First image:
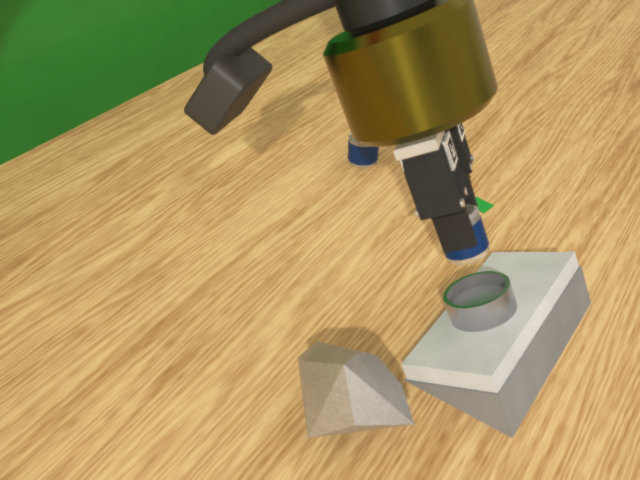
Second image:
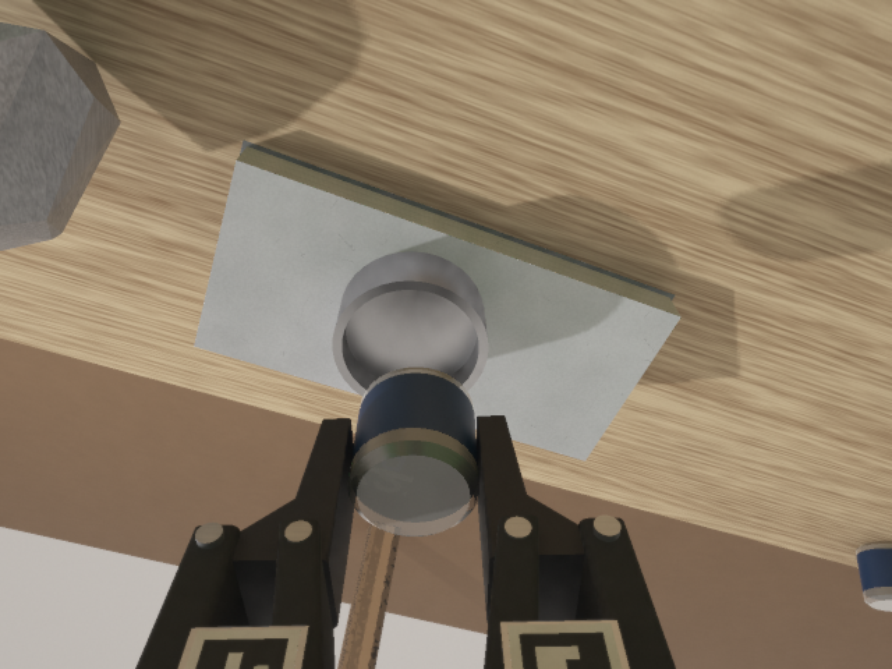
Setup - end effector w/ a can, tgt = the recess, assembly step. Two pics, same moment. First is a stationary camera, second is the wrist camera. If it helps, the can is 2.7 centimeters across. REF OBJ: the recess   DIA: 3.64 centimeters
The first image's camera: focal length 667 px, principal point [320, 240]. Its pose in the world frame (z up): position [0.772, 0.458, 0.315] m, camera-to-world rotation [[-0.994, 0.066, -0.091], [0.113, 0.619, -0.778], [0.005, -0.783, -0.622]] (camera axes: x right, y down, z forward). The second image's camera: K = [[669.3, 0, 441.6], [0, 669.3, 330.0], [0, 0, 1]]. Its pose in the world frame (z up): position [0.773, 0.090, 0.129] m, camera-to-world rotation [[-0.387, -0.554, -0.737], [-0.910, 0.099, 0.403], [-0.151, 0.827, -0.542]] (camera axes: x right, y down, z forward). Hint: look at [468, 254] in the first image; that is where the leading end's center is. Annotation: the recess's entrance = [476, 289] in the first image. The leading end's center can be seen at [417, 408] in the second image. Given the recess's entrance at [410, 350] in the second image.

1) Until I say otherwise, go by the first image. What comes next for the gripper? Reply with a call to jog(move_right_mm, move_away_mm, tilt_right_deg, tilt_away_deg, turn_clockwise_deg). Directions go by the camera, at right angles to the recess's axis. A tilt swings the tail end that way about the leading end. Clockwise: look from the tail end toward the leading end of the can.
jog(-2.1, -1.8, 0, 0, 0)
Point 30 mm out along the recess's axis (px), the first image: [462, 246]
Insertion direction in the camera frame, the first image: [0.36, 0.86, 0.35]
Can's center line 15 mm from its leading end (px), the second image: [415, 451]
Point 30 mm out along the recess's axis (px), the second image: [406, 423]
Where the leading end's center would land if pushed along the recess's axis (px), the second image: [419, 355]
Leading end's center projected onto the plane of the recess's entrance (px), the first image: [478, 286]
